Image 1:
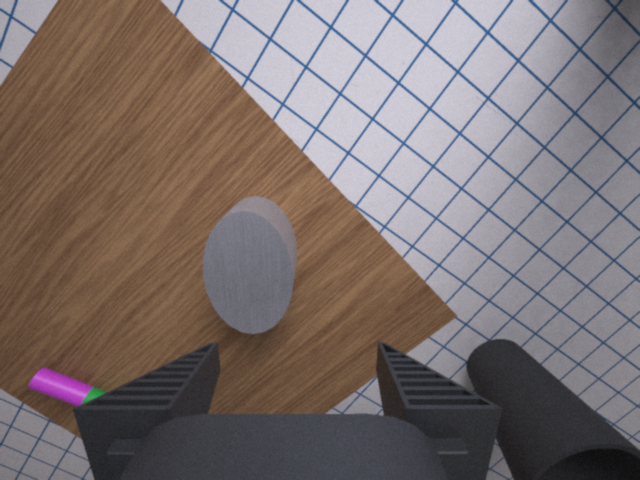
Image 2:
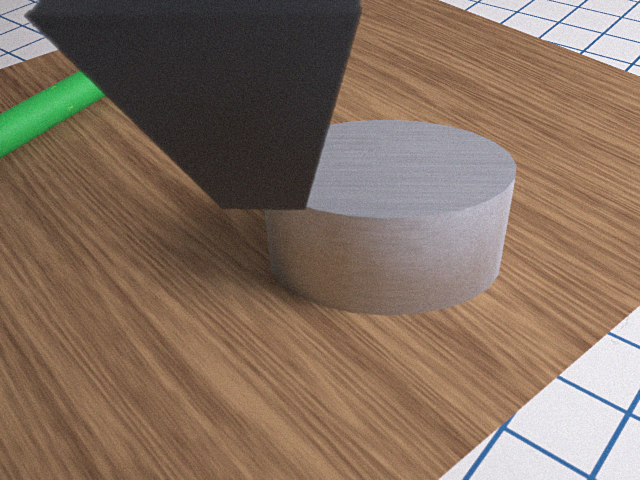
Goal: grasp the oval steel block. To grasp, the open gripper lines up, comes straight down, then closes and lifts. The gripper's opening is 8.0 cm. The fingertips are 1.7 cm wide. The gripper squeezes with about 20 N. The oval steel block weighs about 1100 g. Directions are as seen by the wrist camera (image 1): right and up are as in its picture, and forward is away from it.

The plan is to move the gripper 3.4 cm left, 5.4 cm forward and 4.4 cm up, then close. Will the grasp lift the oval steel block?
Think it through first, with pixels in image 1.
Open fingertips: (192, 262) and (311, 262)
Their height above the table: 1.6 cm
Way in: clear.
The fingers overlap it by 2.5 cm from their tips.
Width at the pads: 5.3 cm
Once gripped, the pads press on it head-on.
Weight: about 1100 g
Center of mass: (254, 263), 0.2 cm horizontally from the middle of where it's gripped
The pads can hold that.
Answer: Yes
